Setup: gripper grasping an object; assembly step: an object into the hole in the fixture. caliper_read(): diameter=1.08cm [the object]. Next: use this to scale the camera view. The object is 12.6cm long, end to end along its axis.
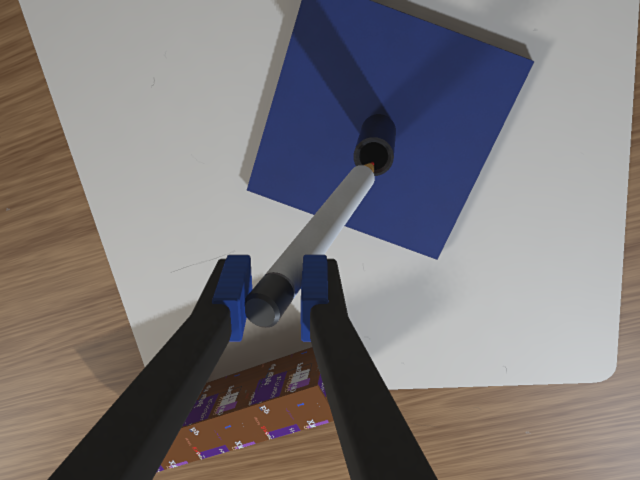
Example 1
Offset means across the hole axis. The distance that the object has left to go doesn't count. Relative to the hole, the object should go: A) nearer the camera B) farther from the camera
A
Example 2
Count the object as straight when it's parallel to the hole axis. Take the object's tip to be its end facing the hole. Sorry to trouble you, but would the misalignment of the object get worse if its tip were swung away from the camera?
No
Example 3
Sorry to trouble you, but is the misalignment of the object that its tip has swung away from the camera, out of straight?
No
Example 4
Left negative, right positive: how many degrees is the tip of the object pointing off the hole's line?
10.0°
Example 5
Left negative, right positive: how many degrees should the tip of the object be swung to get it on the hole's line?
-10.0°
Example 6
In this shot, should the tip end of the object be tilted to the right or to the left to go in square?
It should be tilted to the left.
